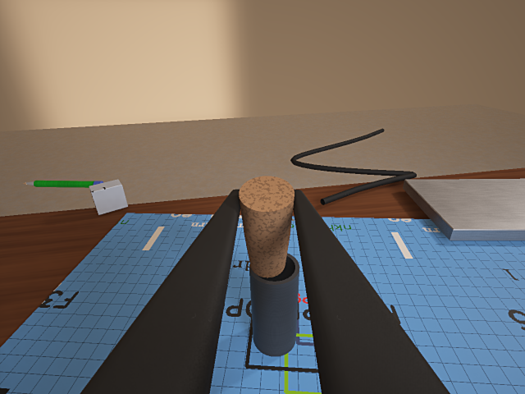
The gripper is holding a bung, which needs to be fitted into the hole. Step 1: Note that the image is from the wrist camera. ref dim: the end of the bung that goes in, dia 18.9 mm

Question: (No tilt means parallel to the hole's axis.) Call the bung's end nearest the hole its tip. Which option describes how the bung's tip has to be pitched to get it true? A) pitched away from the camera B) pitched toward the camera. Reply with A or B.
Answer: B

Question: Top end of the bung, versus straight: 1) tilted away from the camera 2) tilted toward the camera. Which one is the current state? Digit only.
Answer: 2

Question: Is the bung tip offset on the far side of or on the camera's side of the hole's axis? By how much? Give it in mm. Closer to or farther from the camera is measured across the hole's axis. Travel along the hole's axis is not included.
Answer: far side, 0.4 mm

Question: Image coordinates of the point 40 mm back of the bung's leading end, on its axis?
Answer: x=266, y=195

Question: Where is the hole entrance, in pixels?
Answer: x=274, y=266

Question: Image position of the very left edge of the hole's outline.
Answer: x=253, y=266

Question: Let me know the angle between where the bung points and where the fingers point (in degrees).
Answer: 76°

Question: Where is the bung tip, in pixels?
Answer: x=267, y=262

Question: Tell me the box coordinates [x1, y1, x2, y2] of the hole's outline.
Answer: [253, 252, 295, 281]

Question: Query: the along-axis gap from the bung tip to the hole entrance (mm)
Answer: 2.0 mm

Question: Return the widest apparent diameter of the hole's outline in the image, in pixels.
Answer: 42 px

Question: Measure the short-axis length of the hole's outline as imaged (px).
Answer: 28 px

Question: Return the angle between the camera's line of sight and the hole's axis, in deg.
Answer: 49°

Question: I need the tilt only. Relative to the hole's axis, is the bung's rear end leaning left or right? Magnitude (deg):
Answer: 0°

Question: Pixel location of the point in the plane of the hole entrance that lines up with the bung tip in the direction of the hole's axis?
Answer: x=267, y=265
